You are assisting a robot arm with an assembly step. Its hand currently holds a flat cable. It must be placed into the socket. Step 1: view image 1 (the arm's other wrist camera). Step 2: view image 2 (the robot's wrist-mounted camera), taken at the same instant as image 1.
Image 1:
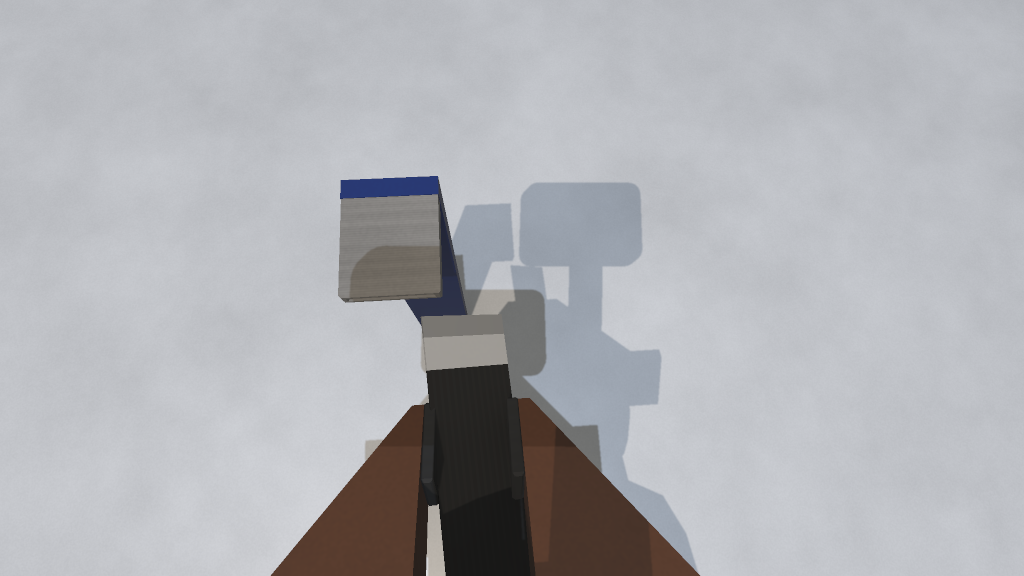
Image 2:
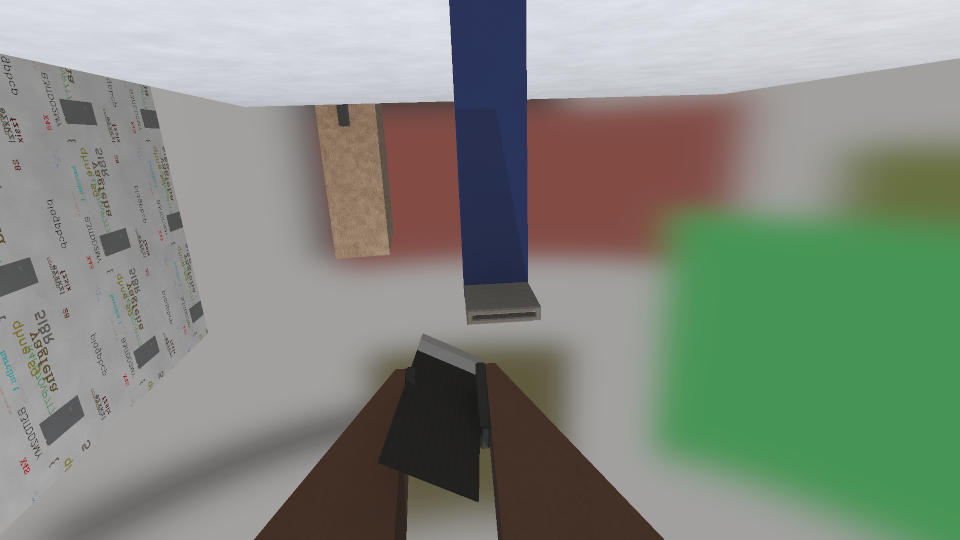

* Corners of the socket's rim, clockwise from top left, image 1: [347, 299], [434, 294], [434, 296], [349, 301]
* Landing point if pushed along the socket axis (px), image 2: [451, 337]
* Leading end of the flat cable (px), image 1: [462, 315]
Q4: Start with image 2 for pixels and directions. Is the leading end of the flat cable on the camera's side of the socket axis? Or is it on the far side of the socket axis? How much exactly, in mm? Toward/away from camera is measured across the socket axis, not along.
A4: 4.0 mm to the far side
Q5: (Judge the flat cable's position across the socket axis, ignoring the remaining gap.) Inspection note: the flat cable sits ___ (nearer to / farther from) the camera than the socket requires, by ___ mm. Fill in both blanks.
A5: Farther from, 4.0 mm
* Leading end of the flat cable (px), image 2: [451, 346]
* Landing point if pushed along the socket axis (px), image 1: [461, 286]
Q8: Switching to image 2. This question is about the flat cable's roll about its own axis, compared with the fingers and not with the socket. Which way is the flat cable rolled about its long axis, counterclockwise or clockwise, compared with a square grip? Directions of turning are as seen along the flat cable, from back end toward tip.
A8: Clockwise
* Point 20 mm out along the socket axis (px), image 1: [391, 397]
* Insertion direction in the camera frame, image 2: [-0.06, -0.28, 0.96]
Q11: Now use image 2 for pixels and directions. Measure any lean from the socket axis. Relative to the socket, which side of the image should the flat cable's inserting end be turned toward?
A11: Left
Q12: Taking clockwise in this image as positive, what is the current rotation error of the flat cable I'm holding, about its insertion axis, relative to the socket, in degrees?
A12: +27°
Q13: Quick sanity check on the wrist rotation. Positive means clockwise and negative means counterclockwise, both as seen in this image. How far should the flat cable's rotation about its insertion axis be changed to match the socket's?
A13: -27°
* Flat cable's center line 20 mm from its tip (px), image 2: [445, 385]
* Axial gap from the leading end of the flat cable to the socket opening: 5.9 mm
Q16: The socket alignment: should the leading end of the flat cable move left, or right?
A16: Right
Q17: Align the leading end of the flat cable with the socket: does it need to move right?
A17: Yes
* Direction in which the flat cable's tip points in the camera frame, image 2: [0.01, -0.25, 0.97]
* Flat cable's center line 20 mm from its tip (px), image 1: [474, 421]
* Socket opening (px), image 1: [391, 297]
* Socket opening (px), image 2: [504, 316]
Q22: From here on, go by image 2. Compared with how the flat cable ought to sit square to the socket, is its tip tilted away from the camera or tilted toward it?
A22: Away from the camera
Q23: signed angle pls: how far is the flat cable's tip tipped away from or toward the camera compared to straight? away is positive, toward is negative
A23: +3°
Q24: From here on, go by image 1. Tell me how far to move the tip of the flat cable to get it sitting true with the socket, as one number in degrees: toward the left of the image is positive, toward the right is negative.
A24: -4°
